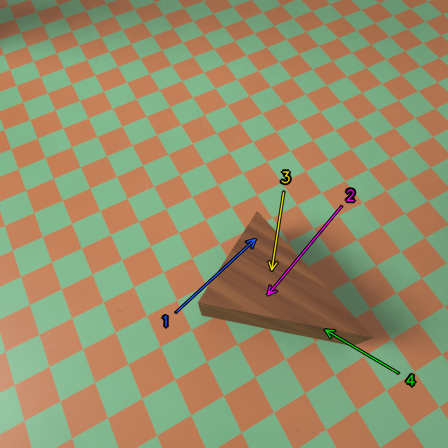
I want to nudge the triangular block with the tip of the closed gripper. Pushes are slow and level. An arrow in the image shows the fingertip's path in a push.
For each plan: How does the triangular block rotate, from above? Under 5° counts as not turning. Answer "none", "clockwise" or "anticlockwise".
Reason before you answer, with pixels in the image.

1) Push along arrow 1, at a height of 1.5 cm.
Center of mass: (270, 288)
Path: (175, 312) to (255, 239)
Looking along the push, its line passes 2.1 cm left of the center of mass.
Pushing on the left turns it clockwise.
Answer: clockwise
